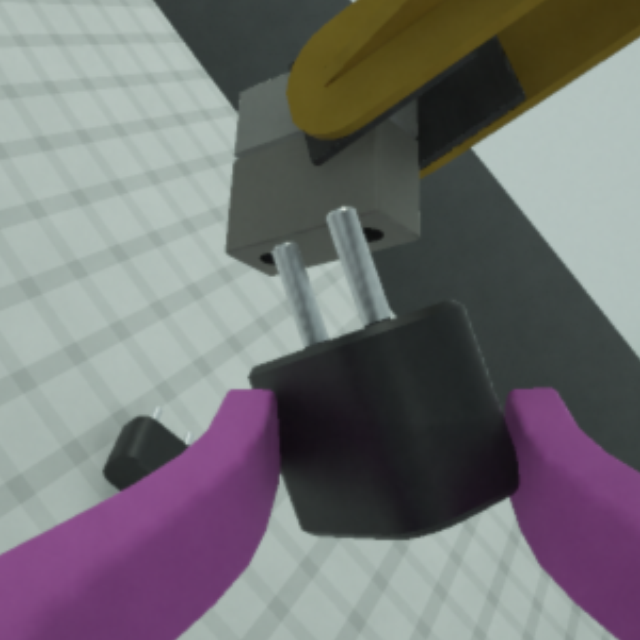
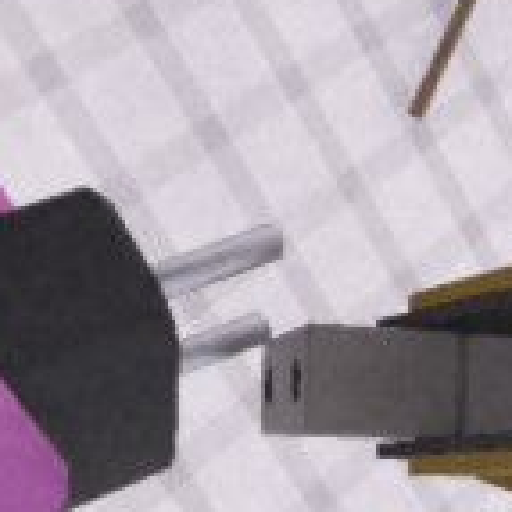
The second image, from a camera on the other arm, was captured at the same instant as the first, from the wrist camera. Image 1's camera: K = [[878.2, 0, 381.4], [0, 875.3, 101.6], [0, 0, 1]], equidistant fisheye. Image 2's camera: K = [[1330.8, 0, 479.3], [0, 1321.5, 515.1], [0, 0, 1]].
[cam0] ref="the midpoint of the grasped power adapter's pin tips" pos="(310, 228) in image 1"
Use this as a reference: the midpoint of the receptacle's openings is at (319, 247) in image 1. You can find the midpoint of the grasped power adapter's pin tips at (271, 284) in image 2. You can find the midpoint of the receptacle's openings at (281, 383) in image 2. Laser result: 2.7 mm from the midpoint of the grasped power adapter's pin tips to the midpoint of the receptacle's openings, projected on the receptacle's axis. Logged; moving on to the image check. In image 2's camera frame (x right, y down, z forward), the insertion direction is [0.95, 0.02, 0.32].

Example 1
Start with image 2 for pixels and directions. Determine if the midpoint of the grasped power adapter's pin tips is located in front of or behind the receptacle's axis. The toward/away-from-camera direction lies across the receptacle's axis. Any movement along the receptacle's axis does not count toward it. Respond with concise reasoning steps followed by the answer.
Image 2: tip at (271, 284), receptacle at (281, 383)
Image 1: tip at (310, 228), receptacle at (319, 247)
Let g be the gap along the axis, d the offset away from image 2's camera, and s the offset downward in image 2
s ≈ -12.2 mm
In image 2 it looks 1.6 mm out along the axis: 0.98 g + 0.17 d + 0.01 s = 1.6
In image 1 it looks -1.6 mm across the axis (right is positive): -0.84 d + 0.54 s = -1.6
Solving: g = 2.8 mm, d = -5.9 mm
So: in front
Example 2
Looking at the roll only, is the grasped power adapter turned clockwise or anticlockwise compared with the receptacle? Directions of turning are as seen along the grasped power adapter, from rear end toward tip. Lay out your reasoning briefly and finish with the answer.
Across its tip, its midline runs from (263, 271) to (280, 298)
Matched to the receptacle, that would run from (265, 268) to (278, 300)
So it's rolled about 27° anticlockwise
So: anticlockwise
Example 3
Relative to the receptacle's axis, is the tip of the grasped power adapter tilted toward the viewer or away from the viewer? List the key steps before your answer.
If it were straight, the grasped power adapter would be seen about 81° from end-on
It's seen about 72° from end-on
Its rear end leans 81 - 72 = 9° toward the viewer, so its tip points away from the viewer
So: away
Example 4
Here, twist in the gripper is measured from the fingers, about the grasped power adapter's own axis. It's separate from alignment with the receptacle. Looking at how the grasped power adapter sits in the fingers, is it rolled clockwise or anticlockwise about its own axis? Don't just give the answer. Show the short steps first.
Across its tip, its midline runs from (263, 271) to (280, 298)
Square in the fingers, that would run from (264, 278) to (279, 290)
So it's rolled about 32° clockwise
So: clockwise
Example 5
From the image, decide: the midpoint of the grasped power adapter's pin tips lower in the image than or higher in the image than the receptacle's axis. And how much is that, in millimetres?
12.2 mm higher
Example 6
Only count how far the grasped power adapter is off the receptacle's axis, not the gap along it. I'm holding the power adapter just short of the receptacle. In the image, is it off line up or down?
up
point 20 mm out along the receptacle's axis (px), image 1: (316, 362)
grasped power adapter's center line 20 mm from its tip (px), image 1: (352, 353)
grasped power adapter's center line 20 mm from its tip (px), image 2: (116, 343)
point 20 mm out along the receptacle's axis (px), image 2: (118, 375)
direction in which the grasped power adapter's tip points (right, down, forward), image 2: [0.83, -0.41, 0.38]
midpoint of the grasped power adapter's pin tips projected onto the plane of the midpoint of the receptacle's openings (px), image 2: (294, 286)
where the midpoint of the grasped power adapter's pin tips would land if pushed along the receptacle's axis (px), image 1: (310, 212)
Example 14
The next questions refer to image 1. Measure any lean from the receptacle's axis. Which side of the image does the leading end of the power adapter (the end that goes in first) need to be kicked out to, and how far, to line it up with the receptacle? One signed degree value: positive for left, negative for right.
-20°
